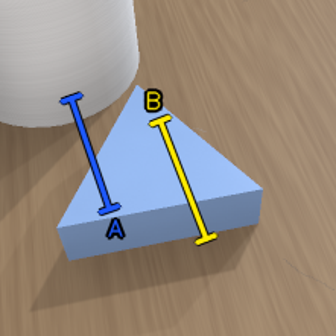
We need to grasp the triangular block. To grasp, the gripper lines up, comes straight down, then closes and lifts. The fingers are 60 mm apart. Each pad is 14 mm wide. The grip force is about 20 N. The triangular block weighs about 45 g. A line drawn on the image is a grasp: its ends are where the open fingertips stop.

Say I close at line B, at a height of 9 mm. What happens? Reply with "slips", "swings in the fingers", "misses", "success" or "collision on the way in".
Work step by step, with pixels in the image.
Open fingertips: (160, 120) and (206, 238)
Way in: a finger hits the triangular block at (144, 96).
Answer: collision on the way in
